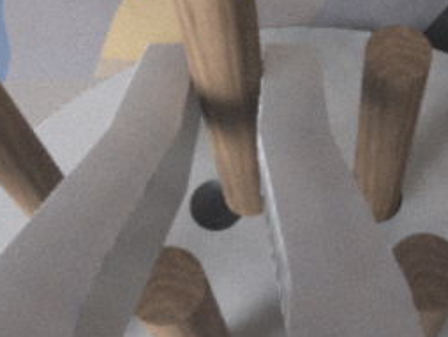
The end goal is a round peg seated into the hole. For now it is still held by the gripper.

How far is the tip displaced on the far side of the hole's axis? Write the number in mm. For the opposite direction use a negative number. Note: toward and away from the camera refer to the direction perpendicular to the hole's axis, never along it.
-6
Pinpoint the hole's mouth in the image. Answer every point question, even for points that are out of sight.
[217, 204]
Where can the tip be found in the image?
[250, 191]
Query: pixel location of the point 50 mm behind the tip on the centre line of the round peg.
[229, 79]
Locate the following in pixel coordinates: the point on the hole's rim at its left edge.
[189, 211]
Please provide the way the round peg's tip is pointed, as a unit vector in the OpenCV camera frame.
[0.00, 0.52, 0.86]
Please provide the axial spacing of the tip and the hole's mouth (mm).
16 mm
